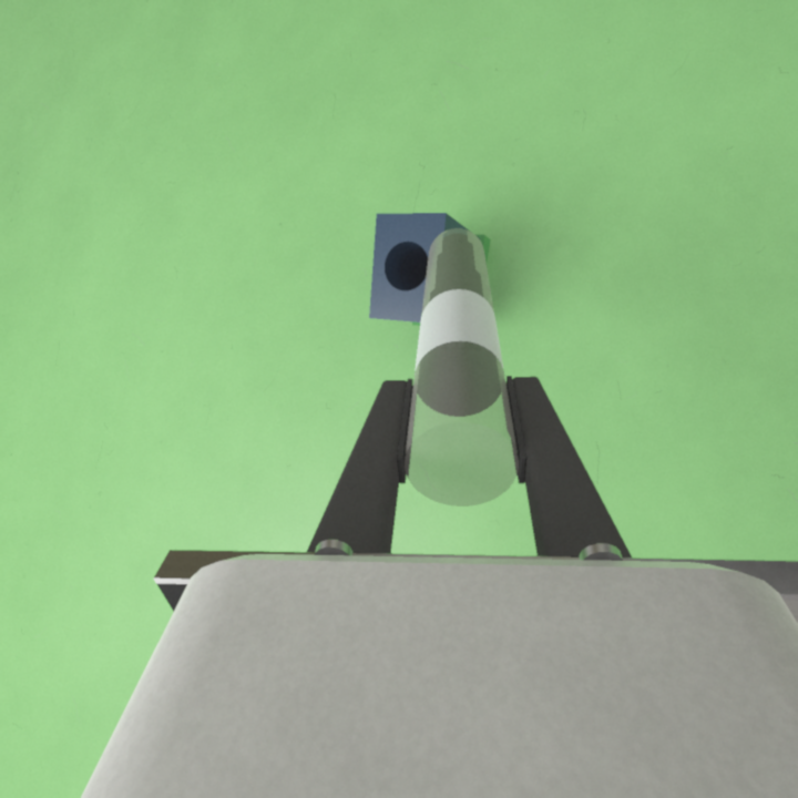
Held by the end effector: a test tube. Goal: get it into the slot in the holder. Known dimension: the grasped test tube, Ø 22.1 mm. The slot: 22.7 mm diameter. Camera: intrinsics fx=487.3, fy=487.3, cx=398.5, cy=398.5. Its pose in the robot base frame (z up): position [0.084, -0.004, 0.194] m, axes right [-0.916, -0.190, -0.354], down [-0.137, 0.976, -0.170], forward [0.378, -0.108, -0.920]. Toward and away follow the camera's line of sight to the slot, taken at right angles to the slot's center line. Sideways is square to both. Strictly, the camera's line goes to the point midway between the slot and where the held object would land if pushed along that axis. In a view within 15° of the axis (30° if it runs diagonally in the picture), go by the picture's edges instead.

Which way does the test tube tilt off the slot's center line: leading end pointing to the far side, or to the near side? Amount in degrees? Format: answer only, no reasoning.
far side, 27 deg
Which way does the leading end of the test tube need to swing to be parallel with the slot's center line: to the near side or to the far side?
near side
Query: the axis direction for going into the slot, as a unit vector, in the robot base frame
[0.00, -0.29, -0.96]
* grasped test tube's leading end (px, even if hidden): [456, 255]
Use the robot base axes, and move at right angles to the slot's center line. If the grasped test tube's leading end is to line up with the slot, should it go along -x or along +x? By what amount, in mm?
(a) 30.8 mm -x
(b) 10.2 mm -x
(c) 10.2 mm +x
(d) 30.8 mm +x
d
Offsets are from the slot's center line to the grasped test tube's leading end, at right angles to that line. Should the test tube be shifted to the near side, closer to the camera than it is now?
No
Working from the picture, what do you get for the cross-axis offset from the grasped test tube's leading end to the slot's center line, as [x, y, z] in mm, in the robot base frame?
[30.8, 2.4, -0.7]
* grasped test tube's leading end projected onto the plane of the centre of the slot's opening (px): [470, 263]
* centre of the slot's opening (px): [406, 266]
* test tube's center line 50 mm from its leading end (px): [457, 307]
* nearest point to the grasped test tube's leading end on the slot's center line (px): [386, 259]
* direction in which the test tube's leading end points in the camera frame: [0.09, -0.57, 0.82]
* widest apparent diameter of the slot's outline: 50 px
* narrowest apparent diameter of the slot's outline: 44 px
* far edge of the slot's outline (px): [386, 257]
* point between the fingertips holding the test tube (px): [459, 388]
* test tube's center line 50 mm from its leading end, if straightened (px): [409, 231]
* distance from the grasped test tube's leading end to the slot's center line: 30.9 mm
